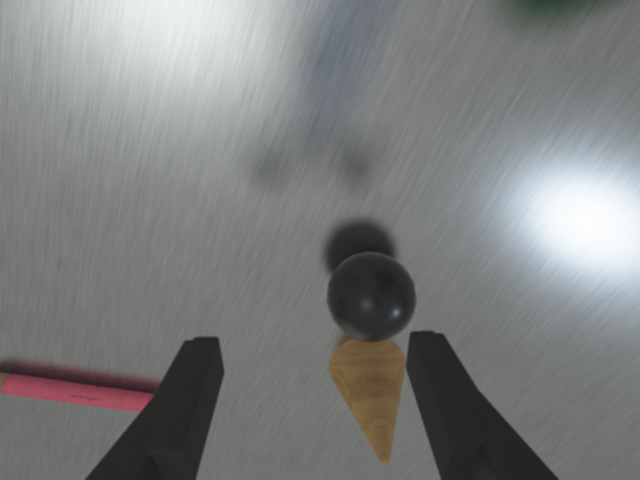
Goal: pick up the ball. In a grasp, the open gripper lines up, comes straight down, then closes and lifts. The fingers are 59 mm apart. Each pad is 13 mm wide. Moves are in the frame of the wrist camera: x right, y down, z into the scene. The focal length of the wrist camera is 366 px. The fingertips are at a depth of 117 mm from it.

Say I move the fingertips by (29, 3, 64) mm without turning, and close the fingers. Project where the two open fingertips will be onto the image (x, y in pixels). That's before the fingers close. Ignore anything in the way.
(315, 320) and (434, 317)

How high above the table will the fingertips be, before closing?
39 mm

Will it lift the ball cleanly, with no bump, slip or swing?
No
